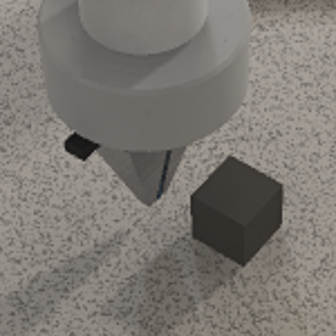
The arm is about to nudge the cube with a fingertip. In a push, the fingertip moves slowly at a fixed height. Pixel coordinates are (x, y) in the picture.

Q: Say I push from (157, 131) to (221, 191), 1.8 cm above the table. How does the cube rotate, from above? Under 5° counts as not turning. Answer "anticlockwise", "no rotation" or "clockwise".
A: no rotation
